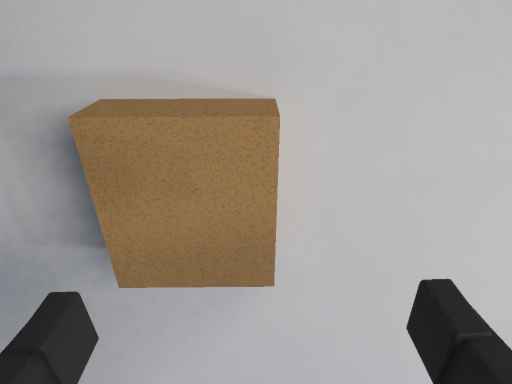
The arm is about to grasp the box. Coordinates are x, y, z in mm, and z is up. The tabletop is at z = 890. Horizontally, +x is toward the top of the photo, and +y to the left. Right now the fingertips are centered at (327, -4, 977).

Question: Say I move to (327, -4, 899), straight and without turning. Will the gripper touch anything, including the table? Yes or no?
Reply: Yes

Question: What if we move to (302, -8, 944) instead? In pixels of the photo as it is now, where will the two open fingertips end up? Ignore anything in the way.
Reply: (144, 293) and (376, 285)

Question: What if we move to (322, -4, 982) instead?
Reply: (87, 336) and (414, 325)

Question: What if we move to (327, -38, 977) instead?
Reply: (188, 315) and (510, 304)

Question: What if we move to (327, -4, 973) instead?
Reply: (95, 307) and (407, 297)

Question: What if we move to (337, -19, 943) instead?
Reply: (155, 232) and (417, 223)

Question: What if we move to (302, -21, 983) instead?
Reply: (146, 374) and (447, 364)

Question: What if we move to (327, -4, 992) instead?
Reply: (68, 357) and (433, 345)
